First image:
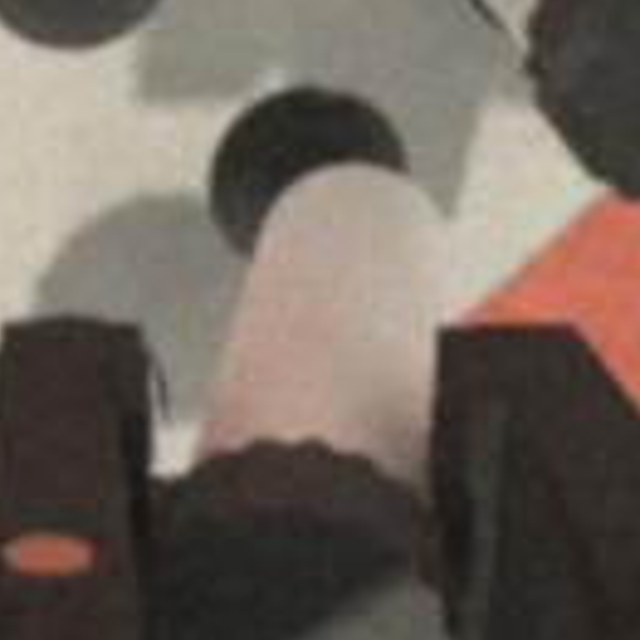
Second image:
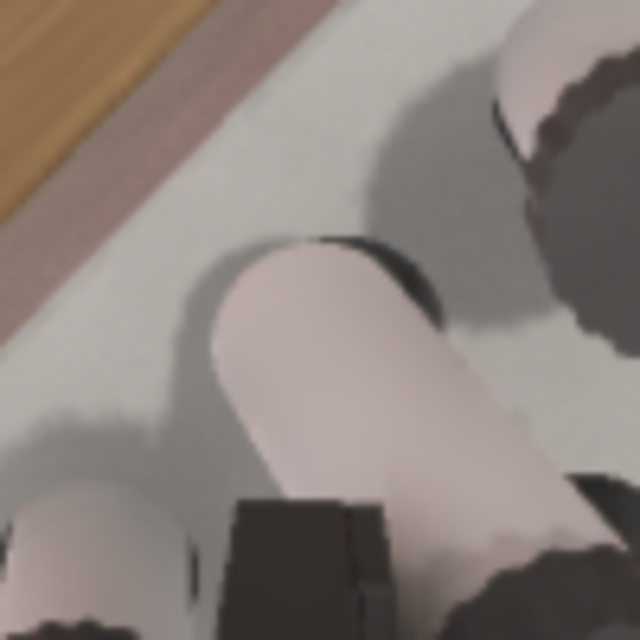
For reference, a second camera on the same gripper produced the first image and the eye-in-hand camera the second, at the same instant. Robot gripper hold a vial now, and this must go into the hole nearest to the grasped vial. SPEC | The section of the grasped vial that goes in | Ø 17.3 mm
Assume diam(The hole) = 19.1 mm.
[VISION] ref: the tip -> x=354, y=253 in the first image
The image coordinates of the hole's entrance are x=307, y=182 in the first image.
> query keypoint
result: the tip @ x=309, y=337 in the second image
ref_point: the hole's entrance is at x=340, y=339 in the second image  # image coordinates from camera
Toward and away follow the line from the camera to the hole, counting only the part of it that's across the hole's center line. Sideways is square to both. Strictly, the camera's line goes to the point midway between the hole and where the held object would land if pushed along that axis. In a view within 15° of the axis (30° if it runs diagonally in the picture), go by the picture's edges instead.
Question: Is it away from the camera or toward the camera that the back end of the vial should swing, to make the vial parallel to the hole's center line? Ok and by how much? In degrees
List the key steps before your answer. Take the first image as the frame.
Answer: Tip at x=354, y=253
50 mm back along its center line: x=317, y=448
If it were straight, that would be at x=442, y=465
The difference has a component of 56.6 px toward the camera
At about 12.45 px/mm, that's 56.6 / 12.45 = 4.5 mm
Its back end leans asin(4.5 / 50) = 5° that way, so its tip points away from the camera
Answer: 5° away
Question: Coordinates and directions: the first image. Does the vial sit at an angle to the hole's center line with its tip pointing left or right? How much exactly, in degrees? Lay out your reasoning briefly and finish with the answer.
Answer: Tip at x=354, y=253
50 mm back along its center line: x=317, y=448
If it were straight, that would be at x=442, y=465
The difference has a component of 109.3 px left
At about 13.76 px/mm, that's 109.3 / 13.76 = 7.9 mm
Its back end leans asin(7.9 / 50) = 9° that way, so its tip points right
Answer: 9° right
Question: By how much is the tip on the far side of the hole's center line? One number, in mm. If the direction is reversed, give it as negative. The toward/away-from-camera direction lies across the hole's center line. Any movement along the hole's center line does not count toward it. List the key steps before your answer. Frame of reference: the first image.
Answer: The first image: tip at x=354, y=253, hole at x=307, y=182
The second image: tip at x=309, y=337, hole at x=340, y=339
Let g be the gap along the axis, d the offset away from the first image's camera, and s the offset to the right in the first image
s ≈ 1.5 mm
In the first image it looks 7.6 mm out along the axis: 0.31 g + 0.95 d - 0.01 s = 7.6
In the second image it looks -0.6 mm out along the axis: 0.28 g - 0.93 d + 0.24 s = -0.6
Solving: g = 11.1 mm, d = 4.4 mm
Answer: 4.4
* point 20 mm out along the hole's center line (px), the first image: x=333, y=248
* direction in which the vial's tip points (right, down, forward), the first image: [0.20, -0.35, 0.92]
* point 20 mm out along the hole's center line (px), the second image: x=350, y=407
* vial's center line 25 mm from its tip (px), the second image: x=377, y=432
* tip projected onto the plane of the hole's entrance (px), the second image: x=305, y=302
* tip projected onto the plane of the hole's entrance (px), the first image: x=339, y=217
